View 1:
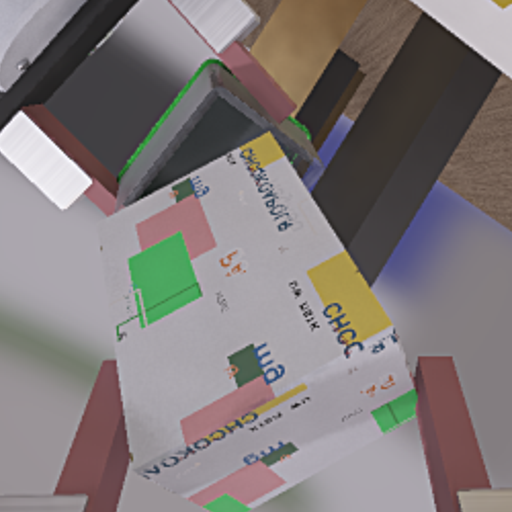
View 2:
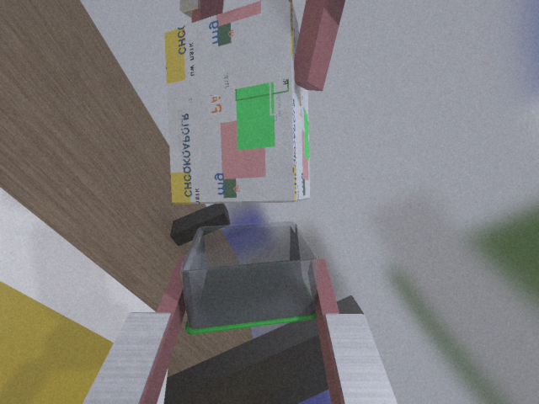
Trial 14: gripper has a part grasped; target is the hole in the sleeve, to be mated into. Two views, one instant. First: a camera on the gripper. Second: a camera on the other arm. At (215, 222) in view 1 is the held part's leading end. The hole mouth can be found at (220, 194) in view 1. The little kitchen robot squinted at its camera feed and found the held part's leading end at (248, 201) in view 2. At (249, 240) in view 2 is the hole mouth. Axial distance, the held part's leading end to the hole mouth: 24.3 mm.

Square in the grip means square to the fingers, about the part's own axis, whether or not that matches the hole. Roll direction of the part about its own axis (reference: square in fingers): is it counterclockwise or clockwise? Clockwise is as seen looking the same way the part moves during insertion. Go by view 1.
Counterclockwise
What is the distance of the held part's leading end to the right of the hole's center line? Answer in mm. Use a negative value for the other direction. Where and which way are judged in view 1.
-3
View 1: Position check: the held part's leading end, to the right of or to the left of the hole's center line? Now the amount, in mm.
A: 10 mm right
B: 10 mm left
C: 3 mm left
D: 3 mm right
C
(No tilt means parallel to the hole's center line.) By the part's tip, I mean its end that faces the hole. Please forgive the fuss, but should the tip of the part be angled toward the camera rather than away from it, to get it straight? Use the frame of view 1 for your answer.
No
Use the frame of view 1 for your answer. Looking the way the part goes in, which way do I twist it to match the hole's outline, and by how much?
Counterclockwise, 26°
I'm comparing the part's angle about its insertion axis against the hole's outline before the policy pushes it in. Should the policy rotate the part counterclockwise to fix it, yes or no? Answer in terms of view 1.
Yes.
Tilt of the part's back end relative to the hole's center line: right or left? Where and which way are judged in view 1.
Right
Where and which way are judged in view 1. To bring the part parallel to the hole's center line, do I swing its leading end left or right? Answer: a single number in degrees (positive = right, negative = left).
9
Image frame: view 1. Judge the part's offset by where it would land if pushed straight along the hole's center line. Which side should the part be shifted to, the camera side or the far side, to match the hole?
The far side, 3 mm.
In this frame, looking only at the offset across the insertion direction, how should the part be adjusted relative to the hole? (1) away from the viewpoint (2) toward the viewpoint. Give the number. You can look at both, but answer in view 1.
1
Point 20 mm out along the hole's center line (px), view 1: (224, 221)
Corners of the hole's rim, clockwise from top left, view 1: (219, 96), (316, 169), (221, 275), (122, 220)
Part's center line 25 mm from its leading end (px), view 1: (236, 275)
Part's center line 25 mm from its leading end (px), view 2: (247, 152)
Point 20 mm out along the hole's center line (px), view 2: (248, 206)
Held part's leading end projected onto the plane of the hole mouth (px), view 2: (250, 244)
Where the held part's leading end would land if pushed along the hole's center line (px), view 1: (211, 188)
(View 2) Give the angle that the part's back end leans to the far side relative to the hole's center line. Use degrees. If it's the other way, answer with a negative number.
14
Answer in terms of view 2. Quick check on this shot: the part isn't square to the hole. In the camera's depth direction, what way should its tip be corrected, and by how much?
Away from the camera, 14°
